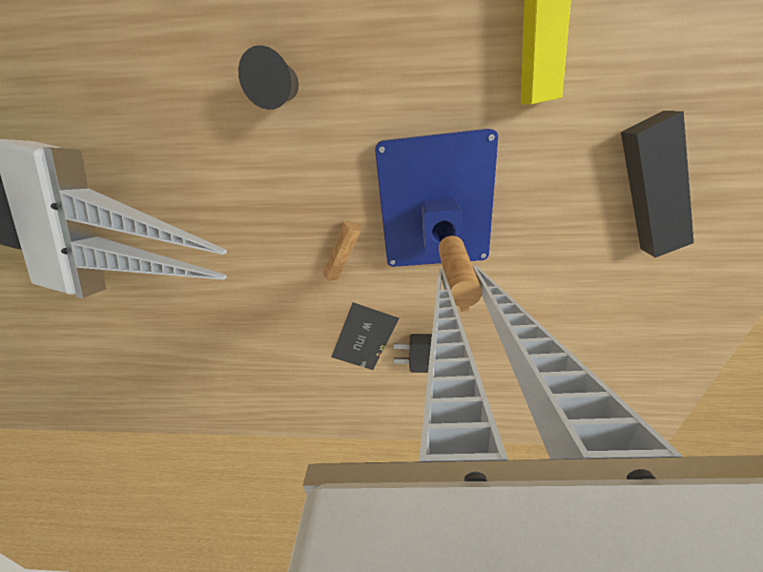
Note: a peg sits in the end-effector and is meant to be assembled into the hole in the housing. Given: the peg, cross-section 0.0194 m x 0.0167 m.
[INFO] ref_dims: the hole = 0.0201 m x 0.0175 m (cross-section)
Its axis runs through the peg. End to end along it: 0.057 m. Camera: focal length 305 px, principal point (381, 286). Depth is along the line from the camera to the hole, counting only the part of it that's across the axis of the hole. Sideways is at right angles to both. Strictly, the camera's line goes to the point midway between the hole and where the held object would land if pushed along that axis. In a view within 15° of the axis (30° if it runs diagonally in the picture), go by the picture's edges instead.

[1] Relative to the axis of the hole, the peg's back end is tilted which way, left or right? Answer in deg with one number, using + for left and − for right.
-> 1
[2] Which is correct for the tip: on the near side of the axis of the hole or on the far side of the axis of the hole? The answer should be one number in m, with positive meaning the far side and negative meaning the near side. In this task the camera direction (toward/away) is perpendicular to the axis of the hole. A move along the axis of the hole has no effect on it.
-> -0.0005
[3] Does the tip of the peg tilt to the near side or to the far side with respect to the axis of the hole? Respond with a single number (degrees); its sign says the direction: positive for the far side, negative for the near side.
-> -2
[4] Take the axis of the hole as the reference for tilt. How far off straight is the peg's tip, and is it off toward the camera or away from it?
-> 2°, toward the camera
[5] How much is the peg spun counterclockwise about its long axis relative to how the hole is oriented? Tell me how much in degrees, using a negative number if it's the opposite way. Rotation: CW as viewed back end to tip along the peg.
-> 0
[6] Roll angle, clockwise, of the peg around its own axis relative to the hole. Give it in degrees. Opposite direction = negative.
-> 0
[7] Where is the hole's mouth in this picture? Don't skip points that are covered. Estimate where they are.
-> (443, 232)
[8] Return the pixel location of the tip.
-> (451, 247)
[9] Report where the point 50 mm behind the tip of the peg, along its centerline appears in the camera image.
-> (463, 287)
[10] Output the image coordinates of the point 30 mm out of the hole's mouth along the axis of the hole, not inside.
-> (448, 247)
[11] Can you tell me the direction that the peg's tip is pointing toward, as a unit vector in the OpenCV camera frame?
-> [0.06, -0.54, 0.84]
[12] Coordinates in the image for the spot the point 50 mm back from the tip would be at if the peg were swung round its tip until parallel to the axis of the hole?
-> (464, 284)
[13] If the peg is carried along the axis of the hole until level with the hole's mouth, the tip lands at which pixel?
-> (445, 230)
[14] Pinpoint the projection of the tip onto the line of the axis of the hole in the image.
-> (449, 248)
